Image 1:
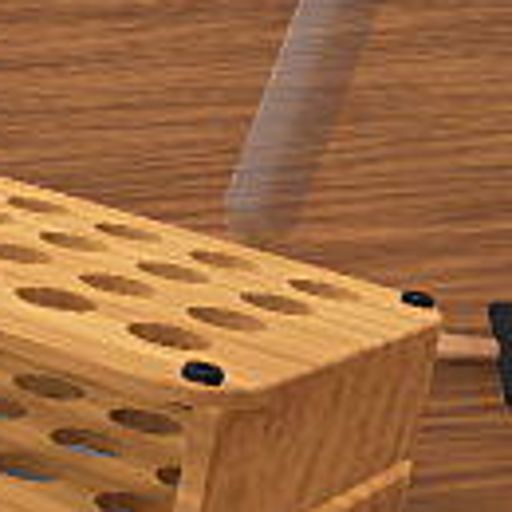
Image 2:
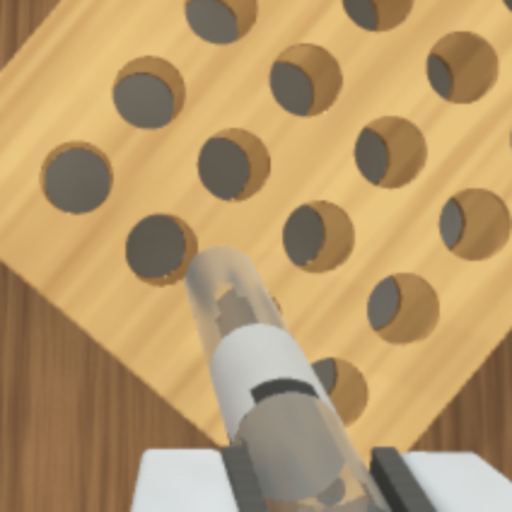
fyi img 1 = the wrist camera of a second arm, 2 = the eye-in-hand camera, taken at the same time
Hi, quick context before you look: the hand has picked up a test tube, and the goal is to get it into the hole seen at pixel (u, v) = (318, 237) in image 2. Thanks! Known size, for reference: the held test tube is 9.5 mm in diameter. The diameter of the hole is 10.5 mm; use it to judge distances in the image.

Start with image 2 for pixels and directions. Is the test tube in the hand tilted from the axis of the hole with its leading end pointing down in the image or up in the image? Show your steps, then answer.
Leading end at (217, 273)
50 mm back along its center line: (267, 391)
If it were straight, that would be at (274, 300)
The difference has a component of 92.3 px down in the image
At about 10.49 px/mm, that's 92.3 / 10.49 = 8.8 mm
Its tail end leans asin(8.8 / 50) = 10° that way, so its leading end points up in the image
=> Up
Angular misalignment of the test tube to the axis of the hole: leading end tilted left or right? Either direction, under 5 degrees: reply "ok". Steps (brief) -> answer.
Leading end at (217, 273)
50 mm back along its center line: (267, 391)
If it were straight, that would be at (274, 300)
The difference has a component of 6.0 px left
At about 10.47 px/mm, that's 6.0 / 10.47 = 0.6 mm
Its tail end leans asin(0.6 / 50) = 1° that way, so its leading end points right
=> ok
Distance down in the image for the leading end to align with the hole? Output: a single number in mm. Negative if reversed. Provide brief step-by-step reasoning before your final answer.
Leading end at (217, 273), hole at (318, 237)
Gap along the axis ≈ 8.5 mm
Pushed straight in, it lands at (211, 270)
Its miss has a component of 33.4 px down in the image
Scale that way ≈ 7.05 px/mm
Offset = 33.4 / 7.05 = 4.7 mm
=> -4.7
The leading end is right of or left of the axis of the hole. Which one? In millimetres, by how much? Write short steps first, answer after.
Leading end at (217, 273), hole at (318, 237)
Gap along the axis ≈ 8.5 mm
Pushed straight in, it lands at (211, 270)
Its miss has a component of 107.7 px left
Scale that way ≈ 7.04 px/mm
Offset = 107.7 / 7.04 = 15.3 mm
=> Left, 15.3 mm
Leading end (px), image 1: (248, 242)
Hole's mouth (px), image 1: (173, 272)
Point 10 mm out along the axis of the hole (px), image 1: (187, 201)
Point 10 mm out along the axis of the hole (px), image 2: (332, 238)
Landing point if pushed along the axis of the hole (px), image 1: (235, 307)
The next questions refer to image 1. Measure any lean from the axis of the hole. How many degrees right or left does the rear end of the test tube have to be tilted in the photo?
10° left.
